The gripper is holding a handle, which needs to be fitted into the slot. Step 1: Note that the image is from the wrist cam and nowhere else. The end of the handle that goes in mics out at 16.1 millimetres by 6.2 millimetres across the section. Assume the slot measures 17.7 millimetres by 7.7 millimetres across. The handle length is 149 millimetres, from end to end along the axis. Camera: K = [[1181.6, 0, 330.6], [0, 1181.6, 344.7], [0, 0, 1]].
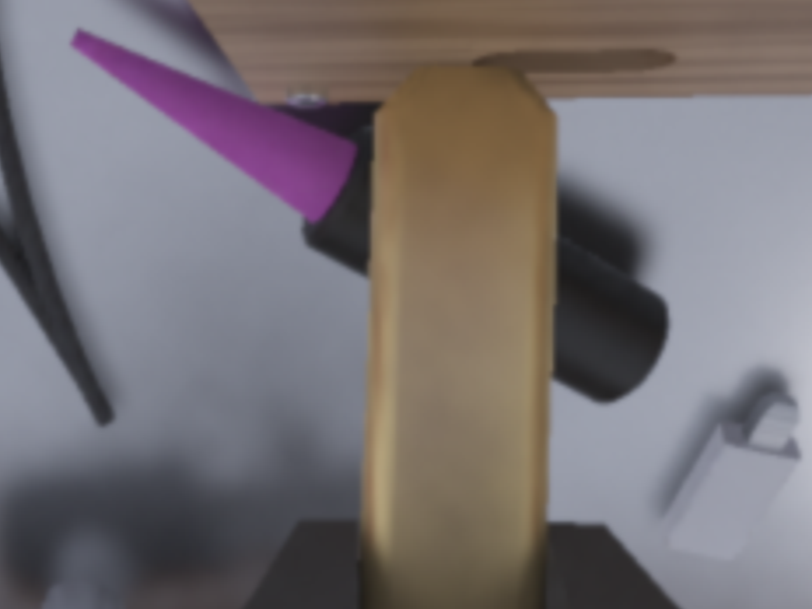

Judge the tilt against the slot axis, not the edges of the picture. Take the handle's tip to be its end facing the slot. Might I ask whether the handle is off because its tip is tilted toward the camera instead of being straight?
No
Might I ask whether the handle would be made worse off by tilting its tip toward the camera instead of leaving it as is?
No
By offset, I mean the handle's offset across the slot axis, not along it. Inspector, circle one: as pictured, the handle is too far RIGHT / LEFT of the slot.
Left
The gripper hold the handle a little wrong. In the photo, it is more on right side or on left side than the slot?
Left side
